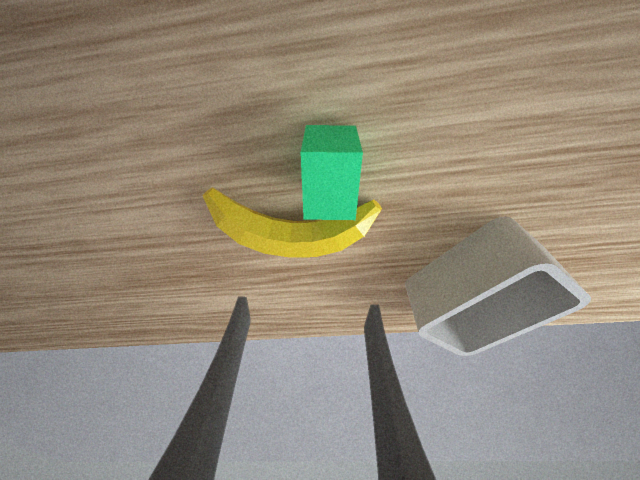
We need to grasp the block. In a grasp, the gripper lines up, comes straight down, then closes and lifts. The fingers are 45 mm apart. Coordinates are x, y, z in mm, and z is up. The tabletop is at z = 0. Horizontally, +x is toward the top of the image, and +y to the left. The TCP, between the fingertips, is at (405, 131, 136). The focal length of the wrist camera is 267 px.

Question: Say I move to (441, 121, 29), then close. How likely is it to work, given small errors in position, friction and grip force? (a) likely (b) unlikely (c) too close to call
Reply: c
